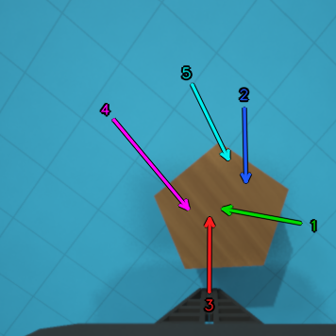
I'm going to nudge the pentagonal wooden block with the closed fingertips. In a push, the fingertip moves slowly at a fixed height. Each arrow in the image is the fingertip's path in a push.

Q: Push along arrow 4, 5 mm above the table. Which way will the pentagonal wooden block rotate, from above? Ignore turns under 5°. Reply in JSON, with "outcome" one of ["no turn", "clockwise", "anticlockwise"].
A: {"outcome": "anticlockwise"}
